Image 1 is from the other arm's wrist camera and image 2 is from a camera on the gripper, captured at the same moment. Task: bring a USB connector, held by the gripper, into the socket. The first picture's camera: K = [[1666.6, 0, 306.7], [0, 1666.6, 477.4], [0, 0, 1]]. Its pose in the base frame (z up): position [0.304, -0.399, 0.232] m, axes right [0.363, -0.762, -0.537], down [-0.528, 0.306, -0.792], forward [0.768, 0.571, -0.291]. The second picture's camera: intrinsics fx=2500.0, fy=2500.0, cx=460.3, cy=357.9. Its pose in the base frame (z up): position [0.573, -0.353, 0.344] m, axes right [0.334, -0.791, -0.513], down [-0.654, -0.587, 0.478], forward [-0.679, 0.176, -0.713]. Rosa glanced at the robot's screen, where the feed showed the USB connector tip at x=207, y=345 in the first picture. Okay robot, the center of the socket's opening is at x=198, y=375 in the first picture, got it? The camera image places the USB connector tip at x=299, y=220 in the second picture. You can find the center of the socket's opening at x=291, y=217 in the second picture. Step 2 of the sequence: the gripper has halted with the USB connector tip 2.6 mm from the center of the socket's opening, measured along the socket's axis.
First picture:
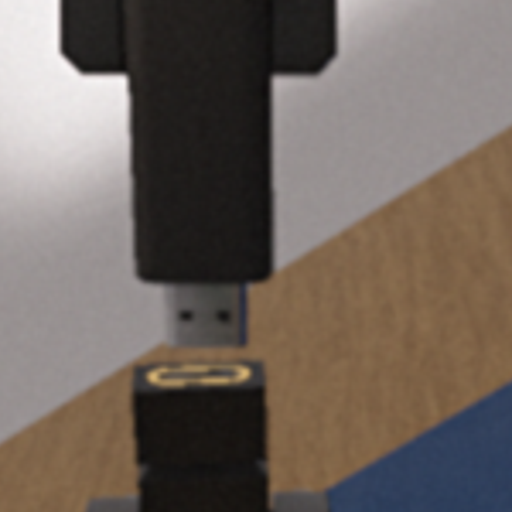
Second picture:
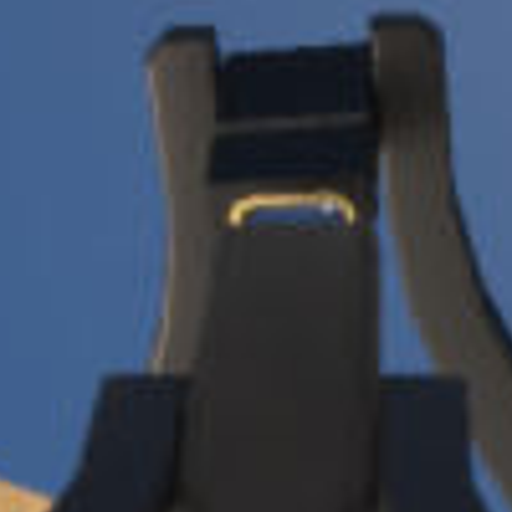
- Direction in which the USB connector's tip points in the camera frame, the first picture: [0.01, 0.95, 0.32]
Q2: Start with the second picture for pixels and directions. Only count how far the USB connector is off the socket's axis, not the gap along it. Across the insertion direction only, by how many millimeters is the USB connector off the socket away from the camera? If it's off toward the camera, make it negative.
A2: -1.5 mm
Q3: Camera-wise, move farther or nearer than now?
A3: Farther
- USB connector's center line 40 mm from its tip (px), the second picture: x=277, y=492
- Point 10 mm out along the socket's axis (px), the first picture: x=194, y=279
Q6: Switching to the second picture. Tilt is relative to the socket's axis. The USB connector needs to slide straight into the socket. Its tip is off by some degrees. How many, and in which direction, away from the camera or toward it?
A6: 5 degrees, away from the camera.
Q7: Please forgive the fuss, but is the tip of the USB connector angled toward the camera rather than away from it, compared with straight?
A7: No
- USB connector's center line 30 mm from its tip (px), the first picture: x=198, y=39
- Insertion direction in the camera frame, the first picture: [0.02, 0.91, 0.41]
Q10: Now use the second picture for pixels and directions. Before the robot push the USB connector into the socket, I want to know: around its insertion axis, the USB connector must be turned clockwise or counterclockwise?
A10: Counterclockwise
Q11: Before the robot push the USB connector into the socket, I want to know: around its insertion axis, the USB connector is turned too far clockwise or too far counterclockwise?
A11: Too far clockwise
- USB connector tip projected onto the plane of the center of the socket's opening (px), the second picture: x=300, y=202
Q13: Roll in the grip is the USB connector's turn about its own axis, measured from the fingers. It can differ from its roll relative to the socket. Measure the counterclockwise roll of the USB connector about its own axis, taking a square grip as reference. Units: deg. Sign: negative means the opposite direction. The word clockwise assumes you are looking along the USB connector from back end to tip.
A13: 0
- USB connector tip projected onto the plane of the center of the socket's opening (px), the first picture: x=208, y=370
